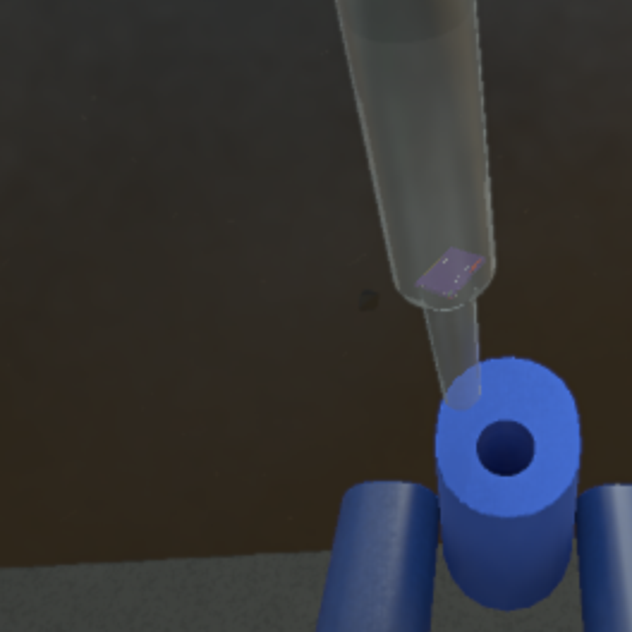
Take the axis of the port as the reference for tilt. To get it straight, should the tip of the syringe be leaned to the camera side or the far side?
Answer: Lean it 6.4° to the camera side.
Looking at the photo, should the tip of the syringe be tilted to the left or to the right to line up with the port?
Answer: To the left.
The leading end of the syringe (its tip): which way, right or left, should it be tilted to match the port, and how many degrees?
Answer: Left, 2.8°
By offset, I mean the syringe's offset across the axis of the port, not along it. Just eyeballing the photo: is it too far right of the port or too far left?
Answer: It's too far left.
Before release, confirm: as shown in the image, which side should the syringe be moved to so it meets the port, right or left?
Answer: Right
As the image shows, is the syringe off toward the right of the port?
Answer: No
